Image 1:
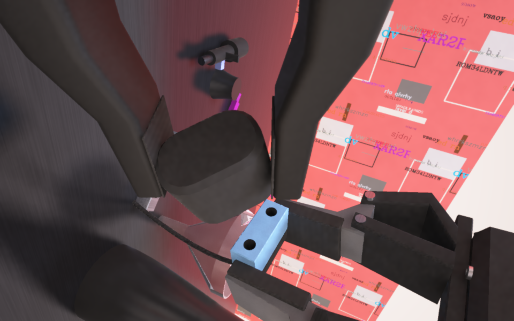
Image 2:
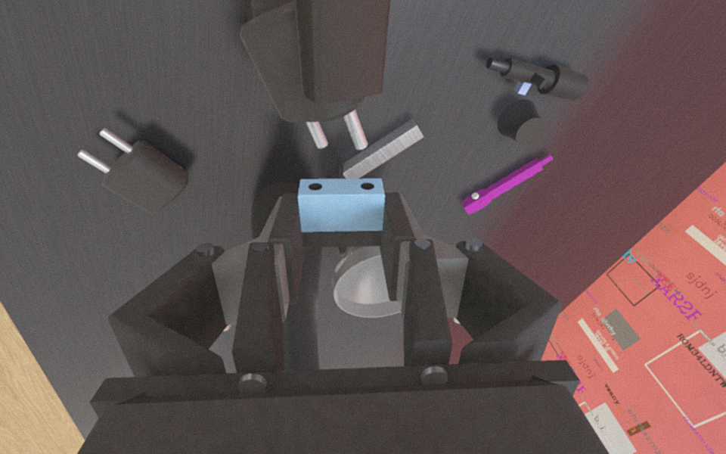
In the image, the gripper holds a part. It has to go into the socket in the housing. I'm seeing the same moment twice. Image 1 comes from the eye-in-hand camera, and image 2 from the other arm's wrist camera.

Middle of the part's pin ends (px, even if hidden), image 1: (241,202)
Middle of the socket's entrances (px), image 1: (260,227)
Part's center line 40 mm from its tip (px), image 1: (212,156)
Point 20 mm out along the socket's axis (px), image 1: (259,197)
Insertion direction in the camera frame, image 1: [0.03, 0.73, 0.68]
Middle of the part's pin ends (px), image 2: (341,146)
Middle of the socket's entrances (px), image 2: (341,186)
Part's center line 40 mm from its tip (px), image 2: (293,30)
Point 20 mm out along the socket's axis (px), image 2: (340,134)
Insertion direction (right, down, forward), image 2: [-0.02, 0.79, 0.61]
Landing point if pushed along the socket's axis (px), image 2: (342,174)
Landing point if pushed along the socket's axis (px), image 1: (243,218)

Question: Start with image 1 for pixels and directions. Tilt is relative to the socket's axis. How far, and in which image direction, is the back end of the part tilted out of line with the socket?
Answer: 10° to the left

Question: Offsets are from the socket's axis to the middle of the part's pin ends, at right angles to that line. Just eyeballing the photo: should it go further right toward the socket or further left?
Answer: It should go further right.

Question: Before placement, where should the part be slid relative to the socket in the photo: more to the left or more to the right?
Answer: It should be slid more to the right.

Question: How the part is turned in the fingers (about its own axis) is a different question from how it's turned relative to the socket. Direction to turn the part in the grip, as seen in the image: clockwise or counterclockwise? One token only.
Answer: clockwise

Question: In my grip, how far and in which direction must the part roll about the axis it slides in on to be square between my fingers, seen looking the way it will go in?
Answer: 26° clockwise

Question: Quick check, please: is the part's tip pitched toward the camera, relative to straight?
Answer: No

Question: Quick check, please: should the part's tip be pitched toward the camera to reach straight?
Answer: Yes

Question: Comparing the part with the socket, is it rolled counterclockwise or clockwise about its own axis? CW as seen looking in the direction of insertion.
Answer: Clockwise

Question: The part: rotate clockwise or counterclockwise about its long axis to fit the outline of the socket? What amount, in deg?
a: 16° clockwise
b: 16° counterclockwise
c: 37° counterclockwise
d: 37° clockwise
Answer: c

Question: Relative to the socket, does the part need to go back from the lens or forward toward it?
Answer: Forward toward the lens, 5 mm.

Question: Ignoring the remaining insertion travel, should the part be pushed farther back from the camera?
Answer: No.

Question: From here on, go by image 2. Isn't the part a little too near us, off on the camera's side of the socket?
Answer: No

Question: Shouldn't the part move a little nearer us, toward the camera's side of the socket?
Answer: Yes

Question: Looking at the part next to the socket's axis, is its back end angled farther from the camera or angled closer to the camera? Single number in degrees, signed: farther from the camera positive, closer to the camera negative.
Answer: -1

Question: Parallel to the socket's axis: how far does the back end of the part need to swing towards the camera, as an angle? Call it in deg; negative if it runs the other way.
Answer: -1
